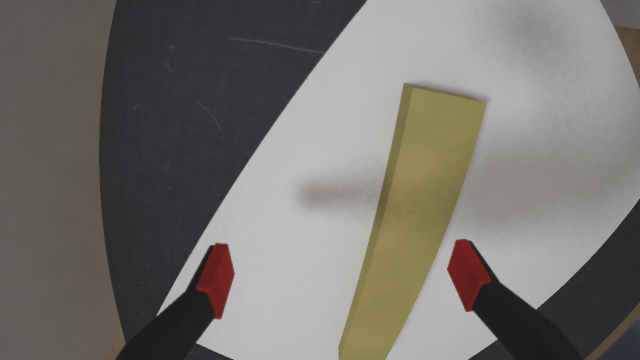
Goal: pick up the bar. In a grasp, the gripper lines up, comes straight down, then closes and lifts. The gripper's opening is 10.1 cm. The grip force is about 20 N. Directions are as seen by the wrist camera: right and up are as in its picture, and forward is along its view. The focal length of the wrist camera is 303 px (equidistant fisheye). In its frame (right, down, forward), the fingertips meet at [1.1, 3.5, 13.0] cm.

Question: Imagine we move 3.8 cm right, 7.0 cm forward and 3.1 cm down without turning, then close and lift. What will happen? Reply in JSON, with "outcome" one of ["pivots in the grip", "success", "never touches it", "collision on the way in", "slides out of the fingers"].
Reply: {"outcome": "success"}

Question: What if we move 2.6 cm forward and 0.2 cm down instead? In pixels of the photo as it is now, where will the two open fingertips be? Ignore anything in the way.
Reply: [245, 251] and [431, 248]

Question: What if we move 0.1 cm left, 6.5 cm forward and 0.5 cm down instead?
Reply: [257, 242] and [409, 240]

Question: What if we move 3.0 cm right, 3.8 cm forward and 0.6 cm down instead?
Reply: [302, 254] and [468, 247]

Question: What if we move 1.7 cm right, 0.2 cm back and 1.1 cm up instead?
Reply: [268, 237] and [485, 231]
